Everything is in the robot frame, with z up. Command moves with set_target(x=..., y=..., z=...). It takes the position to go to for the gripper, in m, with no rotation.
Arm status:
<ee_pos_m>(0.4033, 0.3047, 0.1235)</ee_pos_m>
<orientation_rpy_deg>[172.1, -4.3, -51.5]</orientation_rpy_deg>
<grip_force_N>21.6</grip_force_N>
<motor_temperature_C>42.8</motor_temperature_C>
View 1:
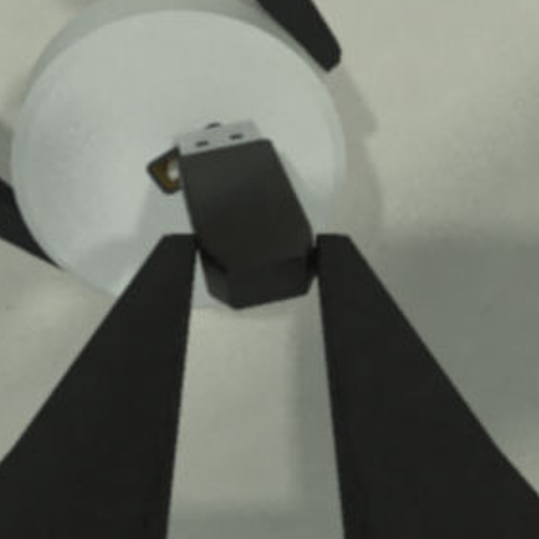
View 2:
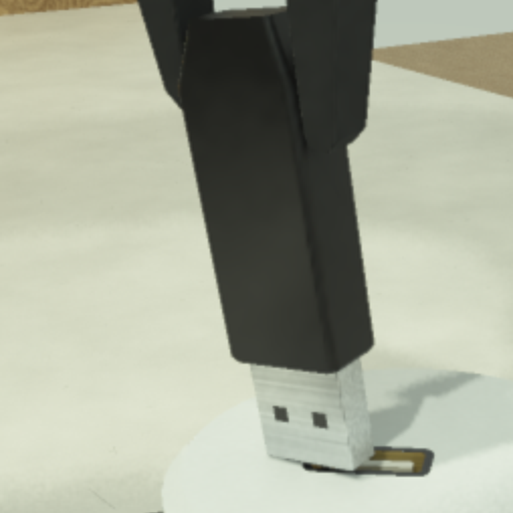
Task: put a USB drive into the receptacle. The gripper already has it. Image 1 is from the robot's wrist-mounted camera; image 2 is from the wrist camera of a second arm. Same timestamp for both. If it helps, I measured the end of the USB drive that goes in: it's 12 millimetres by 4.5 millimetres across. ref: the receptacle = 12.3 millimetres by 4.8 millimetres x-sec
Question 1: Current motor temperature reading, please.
42.8 C
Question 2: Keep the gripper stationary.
set_target(x=0.4033, y=0.3047, z=0.1235)
